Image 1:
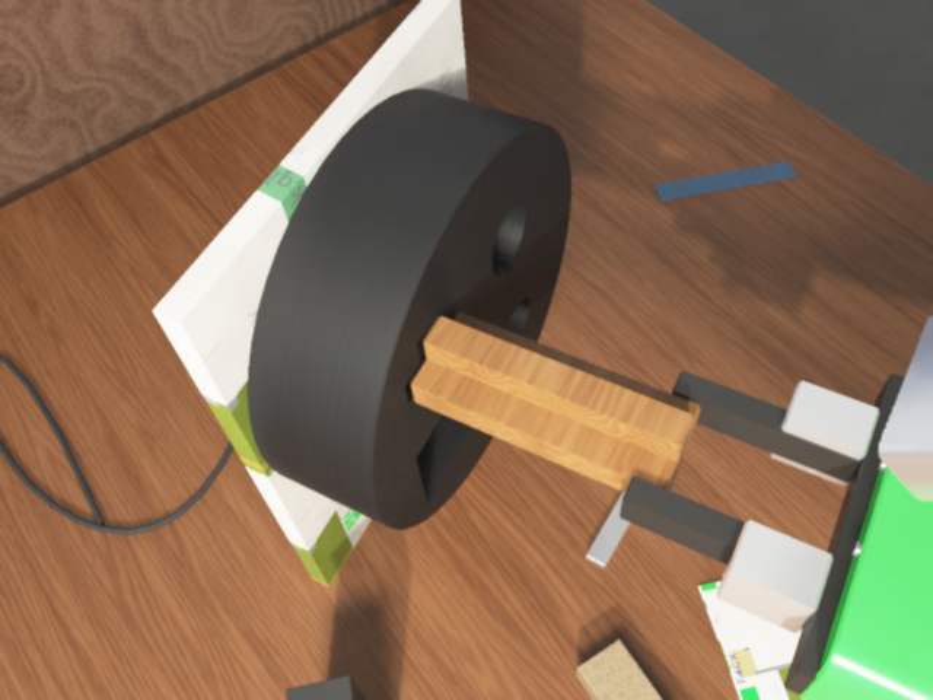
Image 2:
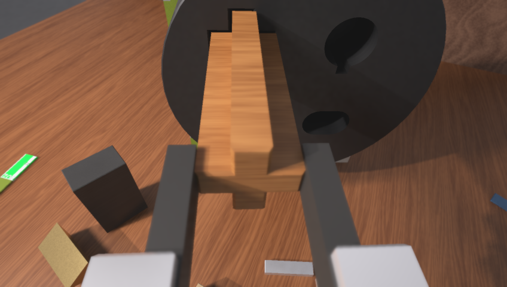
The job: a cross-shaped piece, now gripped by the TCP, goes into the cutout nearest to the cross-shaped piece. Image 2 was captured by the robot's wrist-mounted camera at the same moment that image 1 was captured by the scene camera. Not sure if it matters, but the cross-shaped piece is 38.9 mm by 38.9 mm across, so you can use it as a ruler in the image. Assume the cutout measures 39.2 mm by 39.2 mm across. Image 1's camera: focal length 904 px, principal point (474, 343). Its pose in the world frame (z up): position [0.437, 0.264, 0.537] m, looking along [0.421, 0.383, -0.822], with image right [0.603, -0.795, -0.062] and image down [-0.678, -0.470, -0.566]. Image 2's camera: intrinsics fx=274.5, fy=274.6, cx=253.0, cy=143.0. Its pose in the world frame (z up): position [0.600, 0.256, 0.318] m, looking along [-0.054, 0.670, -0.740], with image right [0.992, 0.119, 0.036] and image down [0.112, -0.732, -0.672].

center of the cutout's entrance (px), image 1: (432, 358)
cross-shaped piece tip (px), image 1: (434, 355)
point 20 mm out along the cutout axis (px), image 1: (476, 376)
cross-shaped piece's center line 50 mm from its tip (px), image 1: (546, 401)
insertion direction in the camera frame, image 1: [-0.88, -0.35, 0.31]
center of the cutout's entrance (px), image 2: (241, 42)
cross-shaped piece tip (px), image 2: (243, 42)
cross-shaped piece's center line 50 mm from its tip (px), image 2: (246, 91)
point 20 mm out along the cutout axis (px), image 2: (242, 60)
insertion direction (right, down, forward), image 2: [-0.05, -0.74, 0.67]
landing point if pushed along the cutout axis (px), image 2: (243, 42)
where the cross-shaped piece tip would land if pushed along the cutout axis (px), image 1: (434, 355)

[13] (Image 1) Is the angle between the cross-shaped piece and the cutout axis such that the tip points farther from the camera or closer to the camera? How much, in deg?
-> farther, 0.1°

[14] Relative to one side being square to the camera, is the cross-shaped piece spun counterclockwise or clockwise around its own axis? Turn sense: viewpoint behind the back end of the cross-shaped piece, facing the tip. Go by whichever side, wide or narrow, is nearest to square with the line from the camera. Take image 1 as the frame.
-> clockwise

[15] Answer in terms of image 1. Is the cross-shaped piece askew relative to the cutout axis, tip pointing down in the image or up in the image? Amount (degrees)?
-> 0.0°

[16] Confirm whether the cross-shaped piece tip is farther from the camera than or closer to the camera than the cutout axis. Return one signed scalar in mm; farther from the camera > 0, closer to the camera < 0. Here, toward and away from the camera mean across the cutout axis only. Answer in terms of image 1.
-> 0.5
